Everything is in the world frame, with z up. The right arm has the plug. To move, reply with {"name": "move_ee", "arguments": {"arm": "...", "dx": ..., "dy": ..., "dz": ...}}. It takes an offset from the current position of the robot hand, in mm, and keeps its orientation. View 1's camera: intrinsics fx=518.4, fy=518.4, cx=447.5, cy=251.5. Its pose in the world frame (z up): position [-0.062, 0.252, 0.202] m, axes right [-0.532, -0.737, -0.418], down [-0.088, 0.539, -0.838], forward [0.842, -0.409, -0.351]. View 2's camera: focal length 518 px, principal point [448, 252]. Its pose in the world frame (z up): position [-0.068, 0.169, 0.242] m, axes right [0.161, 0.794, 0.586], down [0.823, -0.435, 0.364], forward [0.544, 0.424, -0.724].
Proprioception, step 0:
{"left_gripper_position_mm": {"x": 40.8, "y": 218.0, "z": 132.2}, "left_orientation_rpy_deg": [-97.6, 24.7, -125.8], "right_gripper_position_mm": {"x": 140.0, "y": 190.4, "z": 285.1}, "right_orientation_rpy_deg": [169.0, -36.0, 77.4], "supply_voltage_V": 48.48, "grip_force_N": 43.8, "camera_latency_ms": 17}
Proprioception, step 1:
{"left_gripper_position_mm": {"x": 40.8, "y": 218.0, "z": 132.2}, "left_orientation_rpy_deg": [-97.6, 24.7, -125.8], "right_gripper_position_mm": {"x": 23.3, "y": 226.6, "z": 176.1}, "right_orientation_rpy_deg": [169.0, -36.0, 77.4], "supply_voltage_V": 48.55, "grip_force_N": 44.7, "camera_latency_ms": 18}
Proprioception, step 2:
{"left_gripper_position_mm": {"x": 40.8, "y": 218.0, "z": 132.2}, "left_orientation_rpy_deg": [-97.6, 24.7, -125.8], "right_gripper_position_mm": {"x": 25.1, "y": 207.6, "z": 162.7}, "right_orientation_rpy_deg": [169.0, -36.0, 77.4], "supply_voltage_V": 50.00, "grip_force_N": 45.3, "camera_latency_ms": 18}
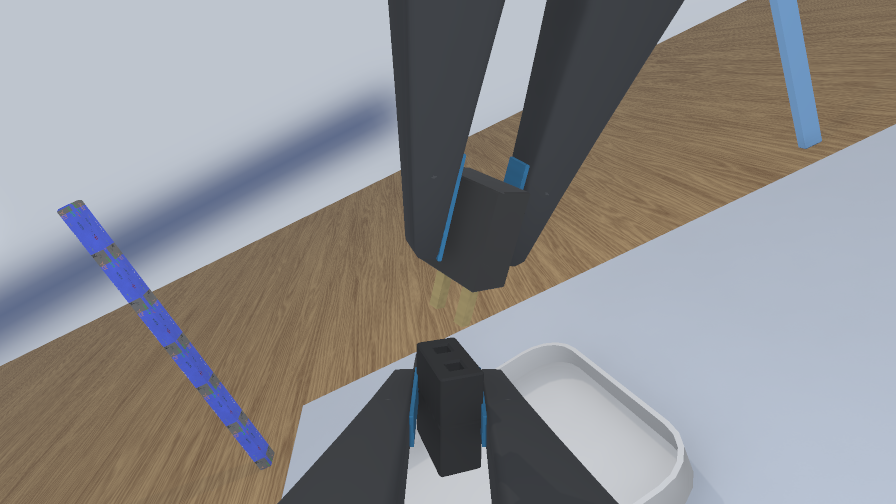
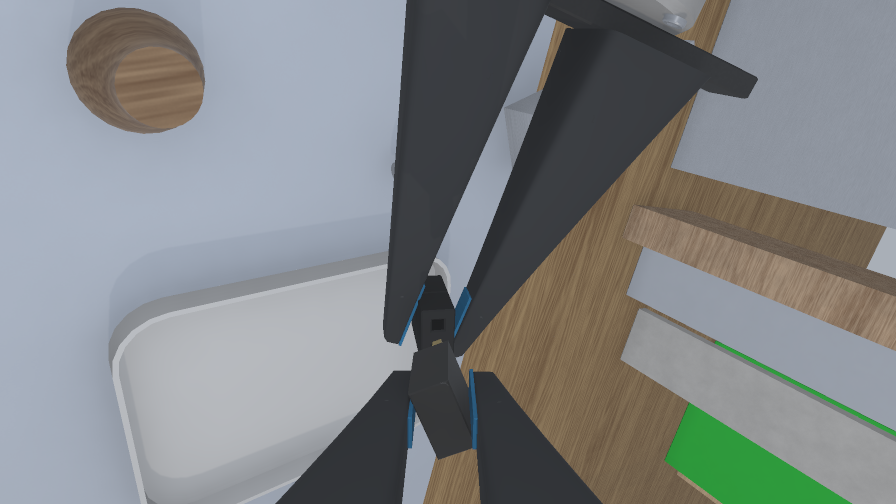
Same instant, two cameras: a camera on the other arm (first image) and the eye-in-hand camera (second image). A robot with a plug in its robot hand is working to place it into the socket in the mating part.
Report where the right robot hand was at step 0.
{"x": 140.0, "y": 190.4, "z": 285.1}
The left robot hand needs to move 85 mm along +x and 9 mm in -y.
{"name": "move_ee", "arguments": {"arm": "left", "dx": 85.0, "dy": -9.0, "dz": 0.0}}
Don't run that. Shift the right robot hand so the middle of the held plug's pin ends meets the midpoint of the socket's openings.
{"name": "move_ee", "arguments": {"arm": "right", "dx": 1.6, "dy": 4.0, "dz": -8.8}}
